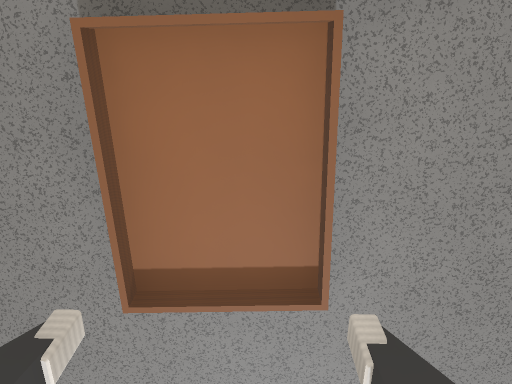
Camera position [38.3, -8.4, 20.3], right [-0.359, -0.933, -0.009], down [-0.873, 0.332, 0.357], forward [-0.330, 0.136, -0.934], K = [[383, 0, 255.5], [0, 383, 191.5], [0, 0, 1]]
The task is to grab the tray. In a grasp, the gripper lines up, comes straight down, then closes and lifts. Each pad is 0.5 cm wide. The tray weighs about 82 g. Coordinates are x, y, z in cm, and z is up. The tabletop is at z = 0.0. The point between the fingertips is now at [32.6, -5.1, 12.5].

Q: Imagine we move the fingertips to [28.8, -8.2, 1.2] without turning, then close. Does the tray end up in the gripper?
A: Yes

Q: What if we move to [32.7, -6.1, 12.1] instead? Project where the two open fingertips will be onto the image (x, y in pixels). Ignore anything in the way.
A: [123, 297] and [380, 301]

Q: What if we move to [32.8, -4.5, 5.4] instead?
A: [142, 208] and [298, 210]

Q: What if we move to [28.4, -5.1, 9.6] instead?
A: [178, 355] and [362, 358]

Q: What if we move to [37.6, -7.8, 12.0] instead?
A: [87, 84] and [400, 88]

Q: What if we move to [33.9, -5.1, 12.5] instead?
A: [54, 278] and [331, 283]

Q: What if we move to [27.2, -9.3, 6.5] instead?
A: [292, 295] and [447, 297]
